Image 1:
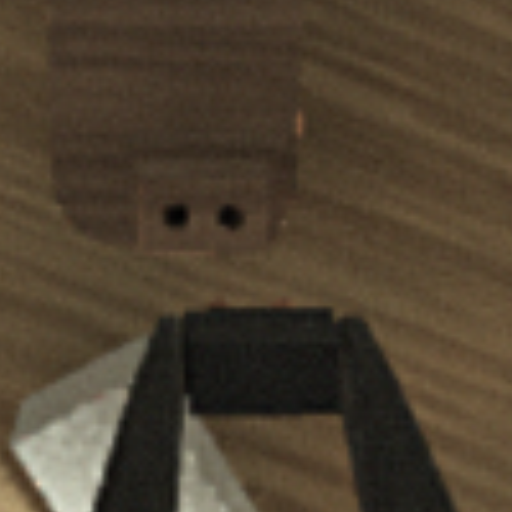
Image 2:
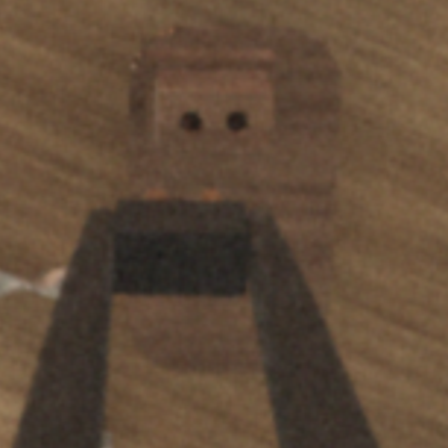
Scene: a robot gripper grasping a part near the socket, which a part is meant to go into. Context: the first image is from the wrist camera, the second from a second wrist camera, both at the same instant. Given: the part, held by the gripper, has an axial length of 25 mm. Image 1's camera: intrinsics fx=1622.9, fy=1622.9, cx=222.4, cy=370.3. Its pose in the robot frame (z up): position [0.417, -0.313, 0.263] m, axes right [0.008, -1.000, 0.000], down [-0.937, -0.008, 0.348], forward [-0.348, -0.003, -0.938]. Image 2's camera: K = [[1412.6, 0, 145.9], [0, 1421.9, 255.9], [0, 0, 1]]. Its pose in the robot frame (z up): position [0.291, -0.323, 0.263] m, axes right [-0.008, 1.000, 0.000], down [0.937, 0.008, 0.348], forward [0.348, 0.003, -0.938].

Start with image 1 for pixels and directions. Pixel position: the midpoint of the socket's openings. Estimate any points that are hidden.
(203, 217)
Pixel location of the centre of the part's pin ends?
(250, 310)
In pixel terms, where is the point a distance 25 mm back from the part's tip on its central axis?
(265, 378)
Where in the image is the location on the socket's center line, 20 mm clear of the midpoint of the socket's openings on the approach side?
(202, 255)
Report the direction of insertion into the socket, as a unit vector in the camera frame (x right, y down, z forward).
[0.00, -0.35, 0.94]
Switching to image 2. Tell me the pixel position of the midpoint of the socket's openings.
(214, 122)
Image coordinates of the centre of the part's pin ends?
(183, 199)
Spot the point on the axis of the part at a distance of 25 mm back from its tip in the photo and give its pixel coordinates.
(179, 263)
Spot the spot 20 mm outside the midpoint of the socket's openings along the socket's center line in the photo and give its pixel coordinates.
(219, 155)
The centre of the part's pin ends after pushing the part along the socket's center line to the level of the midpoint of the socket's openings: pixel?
(177, 120)
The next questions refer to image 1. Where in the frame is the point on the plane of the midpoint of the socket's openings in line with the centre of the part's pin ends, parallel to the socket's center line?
(246, 219)
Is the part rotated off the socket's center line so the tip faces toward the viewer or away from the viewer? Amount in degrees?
Away, 1°
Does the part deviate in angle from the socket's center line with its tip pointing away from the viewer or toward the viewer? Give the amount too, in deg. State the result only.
Away, 1°
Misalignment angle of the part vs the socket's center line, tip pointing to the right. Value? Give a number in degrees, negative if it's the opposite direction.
-3
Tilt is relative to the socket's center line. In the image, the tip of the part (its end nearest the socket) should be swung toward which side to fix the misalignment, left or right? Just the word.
right
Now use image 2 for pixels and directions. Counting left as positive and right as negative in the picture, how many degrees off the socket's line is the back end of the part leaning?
3°
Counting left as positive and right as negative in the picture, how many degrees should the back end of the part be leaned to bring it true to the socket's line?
-3°
